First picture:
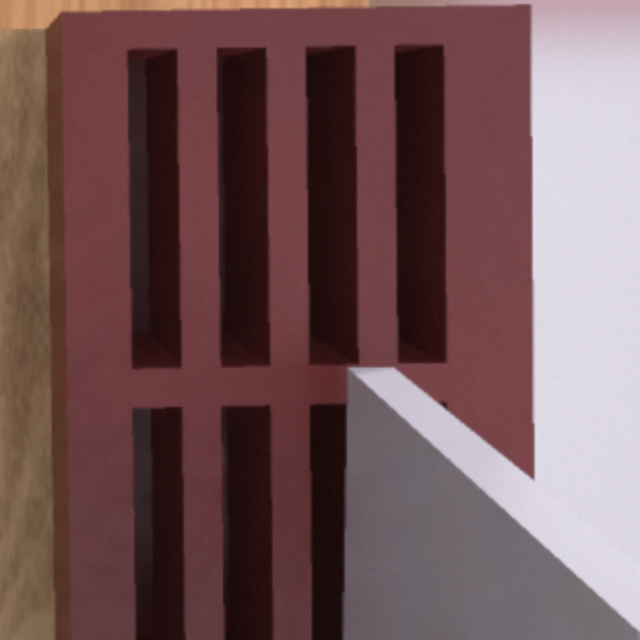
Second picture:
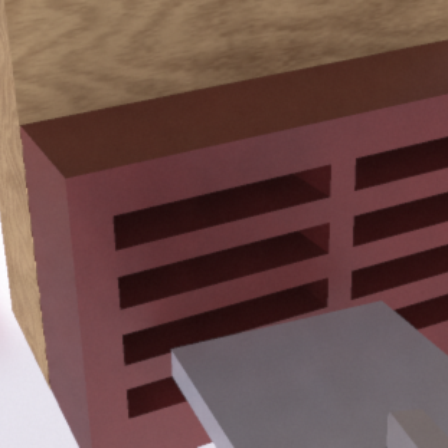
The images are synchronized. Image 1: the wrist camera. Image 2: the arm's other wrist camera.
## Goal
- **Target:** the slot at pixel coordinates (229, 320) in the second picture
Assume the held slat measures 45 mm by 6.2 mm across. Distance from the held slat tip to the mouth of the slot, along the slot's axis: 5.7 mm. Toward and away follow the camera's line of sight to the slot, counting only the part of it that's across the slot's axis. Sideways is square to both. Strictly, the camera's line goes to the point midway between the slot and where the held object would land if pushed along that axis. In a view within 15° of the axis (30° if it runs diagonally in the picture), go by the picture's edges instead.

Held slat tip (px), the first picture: [366, 523]
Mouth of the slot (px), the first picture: [336, 561]
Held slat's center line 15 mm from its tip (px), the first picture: [407, 575]
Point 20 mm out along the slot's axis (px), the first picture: [388, 623]
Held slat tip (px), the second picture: [278, 337]
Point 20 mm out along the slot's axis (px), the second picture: [286, 381]
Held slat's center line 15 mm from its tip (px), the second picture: [320, 383]
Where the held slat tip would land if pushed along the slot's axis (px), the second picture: [262, 321]
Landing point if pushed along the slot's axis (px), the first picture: [352, 509]
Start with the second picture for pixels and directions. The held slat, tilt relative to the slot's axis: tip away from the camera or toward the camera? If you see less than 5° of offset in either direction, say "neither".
neither
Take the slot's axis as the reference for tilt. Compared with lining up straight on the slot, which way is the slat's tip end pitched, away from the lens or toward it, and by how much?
Away from the lens, 3.5°
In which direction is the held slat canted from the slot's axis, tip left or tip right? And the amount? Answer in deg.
Right, 3.0°
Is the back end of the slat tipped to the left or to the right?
left
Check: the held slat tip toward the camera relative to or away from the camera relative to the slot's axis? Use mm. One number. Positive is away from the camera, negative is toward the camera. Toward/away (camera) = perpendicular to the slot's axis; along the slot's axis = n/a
6.4
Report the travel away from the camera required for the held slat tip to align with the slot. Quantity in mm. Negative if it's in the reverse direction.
-6.4
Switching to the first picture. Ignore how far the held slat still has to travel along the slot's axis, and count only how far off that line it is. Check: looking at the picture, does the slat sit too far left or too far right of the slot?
Too far right
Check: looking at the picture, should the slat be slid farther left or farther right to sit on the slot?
Farther left
